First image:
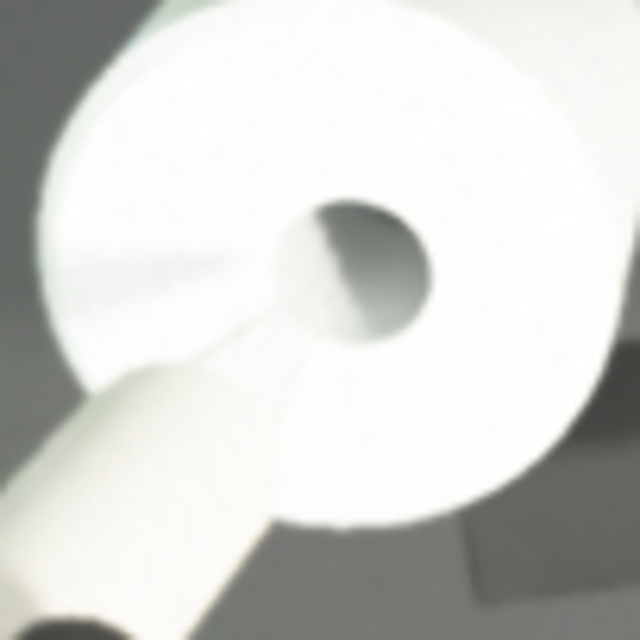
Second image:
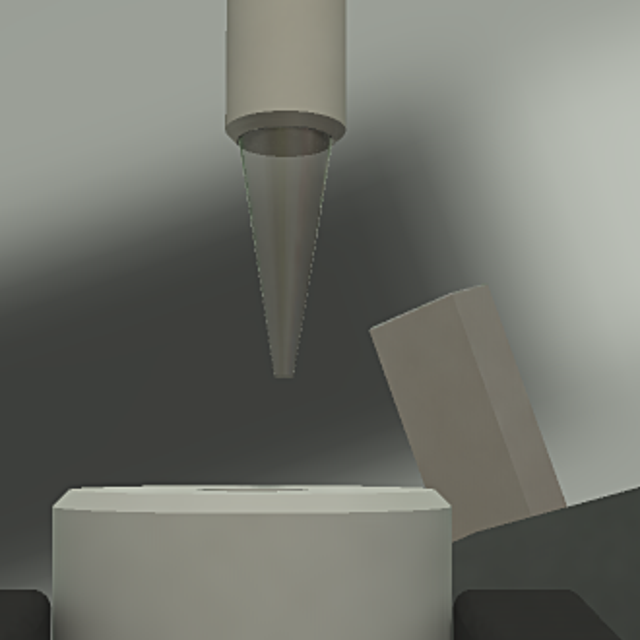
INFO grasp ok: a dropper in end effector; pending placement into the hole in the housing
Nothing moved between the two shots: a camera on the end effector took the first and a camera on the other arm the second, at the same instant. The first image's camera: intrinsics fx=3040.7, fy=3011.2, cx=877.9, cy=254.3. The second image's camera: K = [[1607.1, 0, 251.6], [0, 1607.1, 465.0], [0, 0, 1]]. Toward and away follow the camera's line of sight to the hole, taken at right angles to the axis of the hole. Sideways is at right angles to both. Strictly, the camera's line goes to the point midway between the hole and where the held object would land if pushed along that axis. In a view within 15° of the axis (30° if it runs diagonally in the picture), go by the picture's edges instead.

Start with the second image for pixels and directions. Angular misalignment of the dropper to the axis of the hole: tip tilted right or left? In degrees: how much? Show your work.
Tip at (283, 376)
30 mm back along its center line: (286, 42)
If it were straight, that would be at (283, 28)
The difference has a component of 2.8 px right
At about 11.46 px/mm, that's 2.8 / 11.46 = 0.2 mm
Its back end leans asin(0.2 / 30) = 0° that way
Final answer: 0 deg
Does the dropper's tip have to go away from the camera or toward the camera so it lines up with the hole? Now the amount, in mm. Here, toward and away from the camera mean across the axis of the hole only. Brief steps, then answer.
The second image: tip at (283, 376), hole at (252, 489)
The first image: tip at (317, 292), hole at (353, 273)
Let g be the gap along the axis, d the offset away from the second image's camera, and s the offset to the right in the second image
s ≈ 2.7 mm
In the second image it looks 9.7 mm out along the axis: 1.0 g + 0.02 d = 9.7
In the first image it looks -1.3 mm across the axis (right is positive): -0.85 d - 0.52 s = -1.3
Solving: g = 9.7 mm, d = -0.1 mm
Final answer: away, 0.1 mm
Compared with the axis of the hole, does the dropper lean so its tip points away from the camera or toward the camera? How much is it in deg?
toward, 7 deg
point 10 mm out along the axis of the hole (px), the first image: (323, 337)
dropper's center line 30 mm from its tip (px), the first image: (122, 528)
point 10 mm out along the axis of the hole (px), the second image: (252, 374)
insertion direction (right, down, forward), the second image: [0.00, 1.00, 0.01]
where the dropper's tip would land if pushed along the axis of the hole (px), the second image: (283, 489)
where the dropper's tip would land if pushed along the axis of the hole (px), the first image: (347, 231)
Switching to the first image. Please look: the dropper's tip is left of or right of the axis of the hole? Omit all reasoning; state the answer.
left
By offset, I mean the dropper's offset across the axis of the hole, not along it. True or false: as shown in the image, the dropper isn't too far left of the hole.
False
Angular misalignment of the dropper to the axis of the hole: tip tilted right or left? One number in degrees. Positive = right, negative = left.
+6
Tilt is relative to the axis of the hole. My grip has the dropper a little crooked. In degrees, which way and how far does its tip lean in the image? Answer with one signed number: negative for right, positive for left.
-6°
